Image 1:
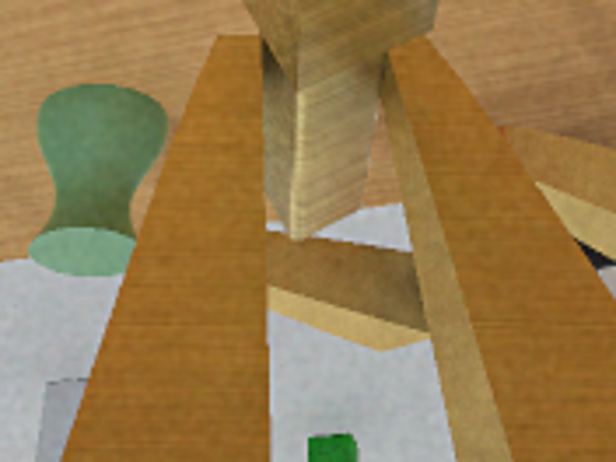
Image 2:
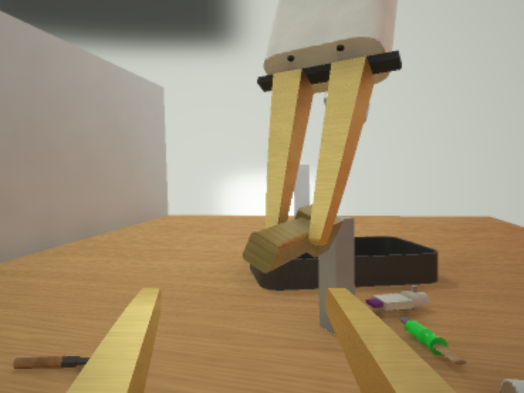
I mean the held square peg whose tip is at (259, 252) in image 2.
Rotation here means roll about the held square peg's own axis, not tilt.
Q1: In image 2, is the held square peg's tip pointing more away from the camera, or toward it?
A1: toward
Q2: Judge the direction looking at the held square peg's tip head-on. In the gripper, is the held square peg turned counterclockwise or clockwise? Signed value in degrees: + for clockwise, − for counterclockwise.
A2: 27
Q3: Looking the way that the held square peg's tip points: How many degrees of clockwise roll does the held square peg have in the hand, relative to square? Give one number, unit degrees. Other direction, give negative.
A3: -27
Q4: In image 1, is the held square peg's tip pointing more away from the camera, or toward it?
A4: away
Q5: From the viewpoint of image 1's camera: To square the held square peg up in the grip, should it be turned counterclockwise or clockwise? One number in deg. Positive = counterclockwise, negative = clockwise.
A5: -27
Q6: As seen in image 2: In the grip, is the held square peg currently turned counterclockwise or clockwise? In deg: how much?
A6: clockwise, 27°
